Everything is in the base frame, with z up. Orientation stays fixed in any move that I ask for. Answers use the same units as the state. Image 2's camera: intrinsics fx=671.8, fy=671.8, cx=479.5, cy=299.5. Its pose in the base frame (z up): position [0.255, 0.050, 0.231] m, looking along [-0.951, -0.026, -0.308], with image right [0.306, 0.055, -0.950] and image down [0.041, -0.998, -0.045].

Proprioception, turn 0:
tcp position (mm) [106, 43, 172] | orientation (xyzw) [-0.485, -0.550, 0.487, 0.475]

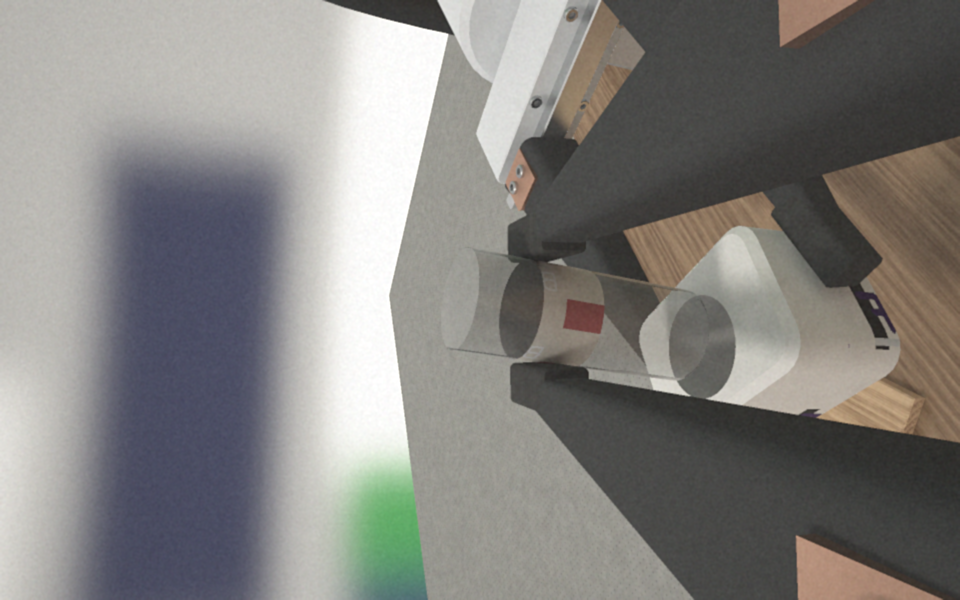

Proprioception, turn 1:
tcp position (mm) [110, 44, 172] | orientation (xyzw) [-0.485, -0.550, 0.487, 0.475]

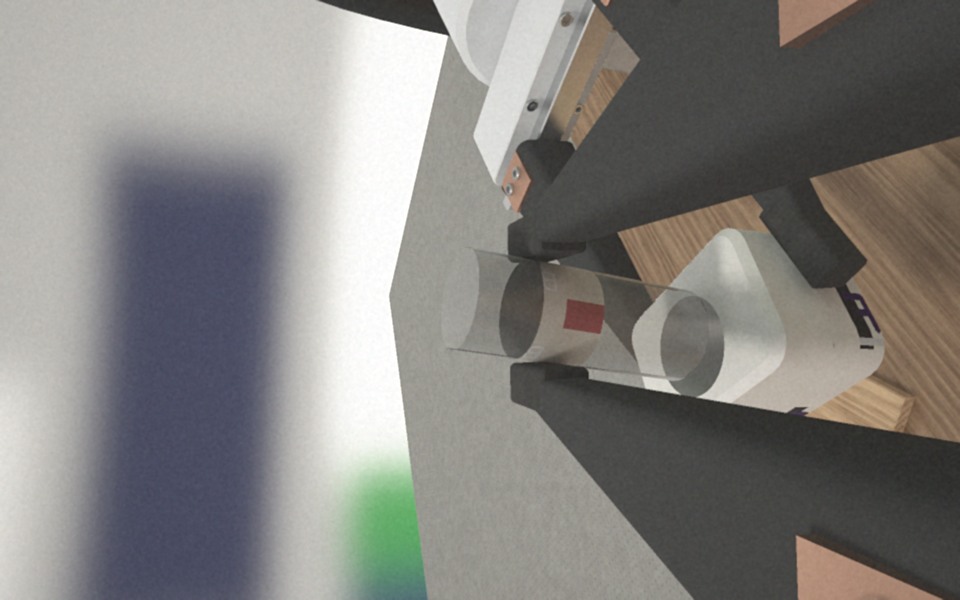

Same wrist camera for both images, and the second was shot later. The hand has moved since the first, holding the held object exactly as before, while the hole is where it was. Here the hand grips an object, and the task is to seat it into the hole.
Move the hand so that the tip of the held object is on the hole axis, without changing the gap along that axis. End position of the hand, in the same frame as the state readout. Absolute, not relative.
[108, 41, 172]

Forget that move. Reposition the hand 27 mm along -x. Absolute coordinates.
[83, 44, 172]

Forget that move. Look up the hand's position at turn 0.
[106, 43, 172]
